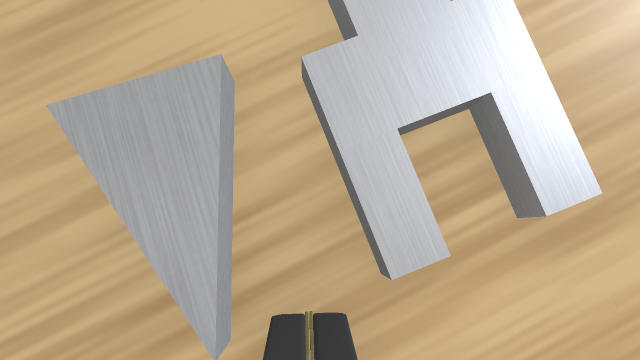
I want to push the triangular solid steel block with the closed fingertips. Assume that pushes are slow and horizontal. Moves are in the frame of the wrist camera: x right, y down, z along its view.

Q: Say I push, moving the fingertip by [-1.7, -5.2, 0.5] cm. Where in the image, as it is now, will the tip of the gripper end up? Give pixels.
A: [233, 79]

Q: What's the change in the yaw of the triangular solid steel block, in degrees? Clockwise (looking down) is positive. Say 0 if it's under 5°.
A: -9

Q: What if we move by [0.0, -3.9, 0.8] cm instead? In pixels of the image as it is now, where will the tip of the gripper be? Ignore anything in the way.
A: [309, 137]

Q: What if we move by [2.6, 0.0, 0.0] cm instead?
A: [434, 322]
